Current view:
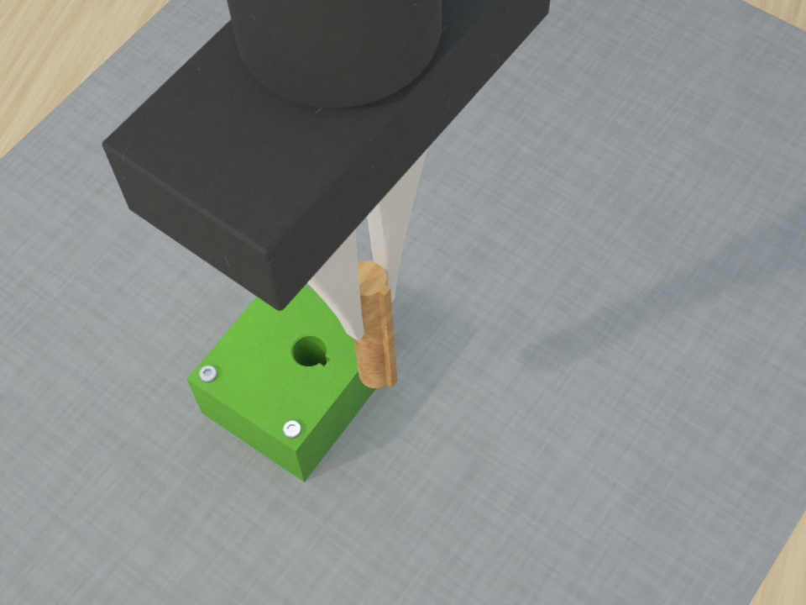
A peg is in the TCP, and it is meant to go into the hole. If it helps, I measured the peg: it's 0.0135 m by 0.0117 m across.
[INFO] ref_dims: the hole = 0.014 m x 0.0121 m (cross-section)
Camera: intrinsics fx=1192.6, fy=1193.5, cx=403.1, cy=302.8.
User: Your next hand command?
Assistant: Twist the peg 2° anticlockwise, as seen from its back end. Shift the peg 21.4 mm to the left and 22.2 mm away from the viewer. Then slide it straight in.
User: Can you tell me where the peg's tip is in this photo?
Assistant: (376, 372)
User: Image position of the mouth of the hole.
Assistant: (309, 350)
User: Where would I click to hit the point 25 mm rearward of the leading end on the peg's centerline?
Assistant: (372, 337)
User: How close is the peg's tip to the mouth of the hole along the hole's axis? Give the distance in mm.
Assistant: 19.7 mm
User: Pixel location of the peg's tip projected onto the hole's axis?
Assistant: (303, 324)
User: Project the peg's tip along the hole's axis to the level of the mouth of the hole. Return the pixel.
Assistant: (378, 396)
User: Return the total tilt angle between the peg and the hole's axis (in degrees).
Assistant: 1
